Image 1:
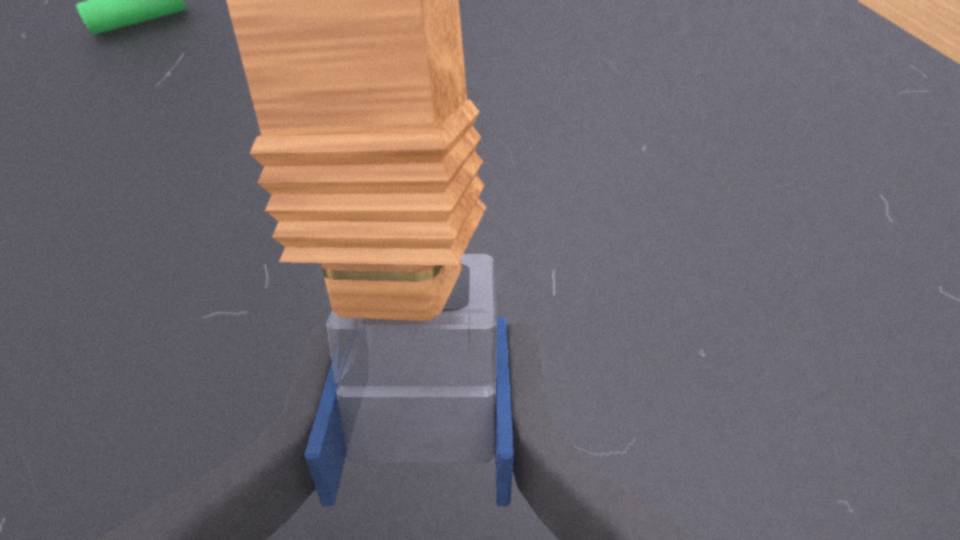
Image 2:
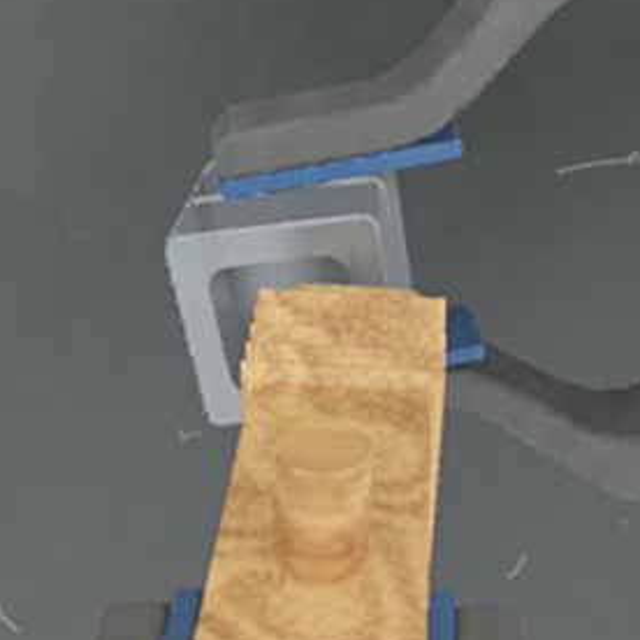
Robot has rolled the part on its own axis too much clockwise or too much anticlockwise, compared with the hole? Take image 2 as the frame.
clockwise
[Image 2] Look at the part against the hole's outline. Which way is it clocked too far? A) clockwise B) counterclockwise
A
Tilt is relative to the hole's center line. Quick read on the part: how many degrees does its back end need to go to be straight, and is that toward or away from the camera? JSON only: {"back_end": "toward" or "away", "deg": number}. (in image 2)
{"back_end": "toward", "deg": 4}
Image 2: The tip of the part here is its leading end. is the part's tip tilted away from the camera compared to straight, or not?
no
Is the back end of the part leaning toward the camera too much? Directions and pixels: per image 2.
No
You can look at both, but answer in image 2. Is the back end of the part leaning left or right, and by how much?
Right, 2°
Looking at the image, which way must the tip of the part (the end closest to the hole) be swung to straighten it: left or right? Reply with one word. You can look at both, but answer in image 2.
right
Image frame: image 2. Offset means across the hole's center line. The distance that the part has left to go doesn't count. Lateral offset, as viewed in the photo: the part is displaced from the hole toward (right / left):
Right
